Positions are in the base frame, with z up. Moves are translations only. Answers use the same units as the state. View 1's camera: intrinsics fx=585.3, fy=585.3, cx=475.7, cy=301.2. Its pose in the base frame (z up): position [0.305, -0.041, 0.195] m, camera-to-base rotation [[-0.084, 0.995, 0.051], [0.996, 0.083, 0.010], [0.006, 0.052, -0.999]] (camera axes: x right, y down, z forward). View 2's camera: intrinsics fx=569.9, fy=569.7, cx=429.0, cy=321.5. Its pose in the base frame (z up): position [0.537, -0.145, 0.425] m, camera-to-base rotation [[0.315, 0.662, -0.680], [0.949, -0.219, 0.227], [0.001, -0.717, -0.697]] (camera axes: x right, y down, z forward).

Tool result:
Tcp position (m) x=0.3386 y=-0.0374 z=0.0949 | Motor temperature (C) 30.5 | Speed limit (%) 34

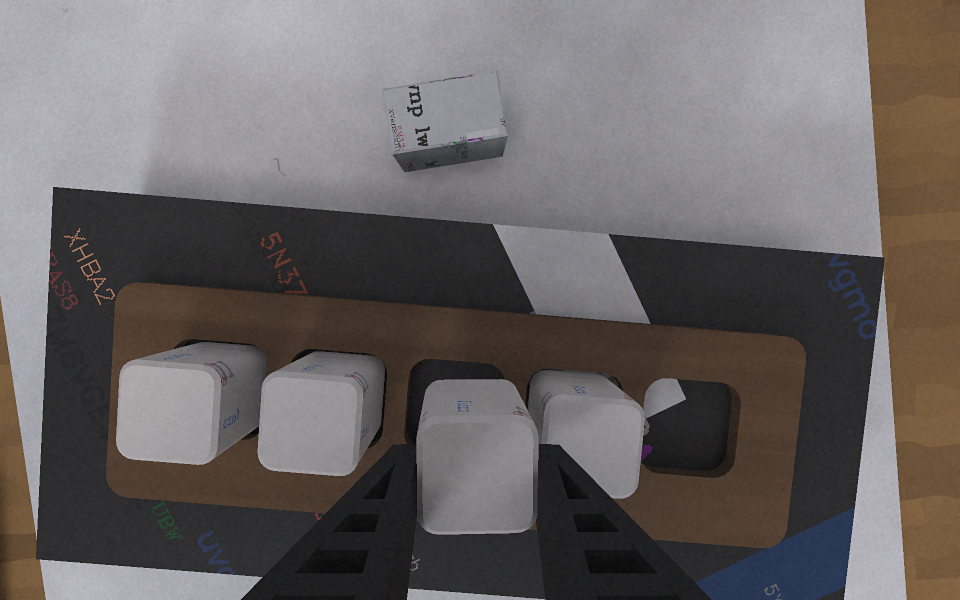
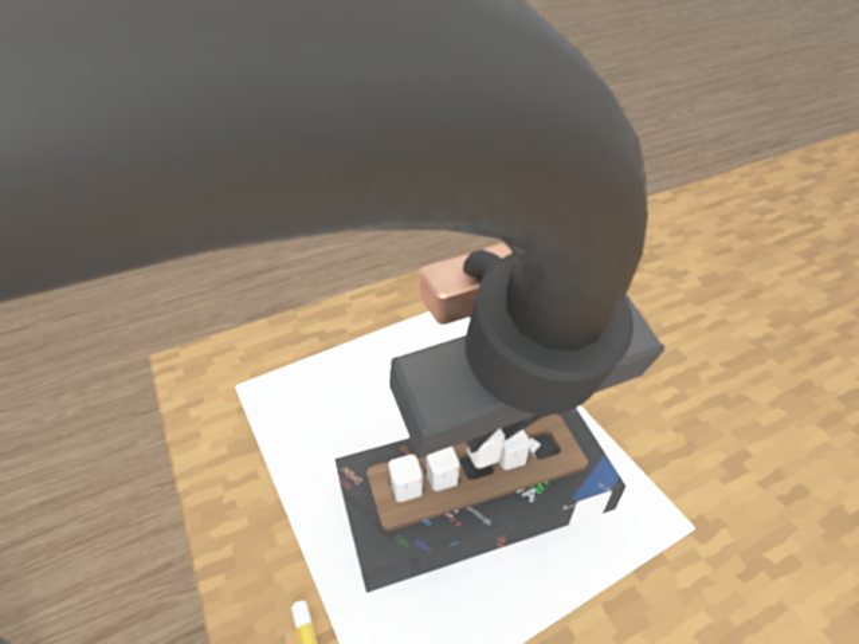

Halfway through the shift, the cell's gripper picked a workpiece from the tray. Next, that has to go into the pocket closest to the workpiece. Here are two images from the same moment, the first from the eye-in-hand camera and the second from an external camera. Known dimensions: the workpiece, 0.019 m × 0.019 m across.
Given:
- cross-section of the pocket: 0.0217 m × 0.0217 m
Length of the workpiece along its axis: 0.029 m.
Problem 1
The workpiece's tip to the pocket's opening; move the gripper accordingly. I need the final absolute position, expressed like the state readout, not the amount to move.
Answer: x=0.3385 y=-0.0412 z=0.0834
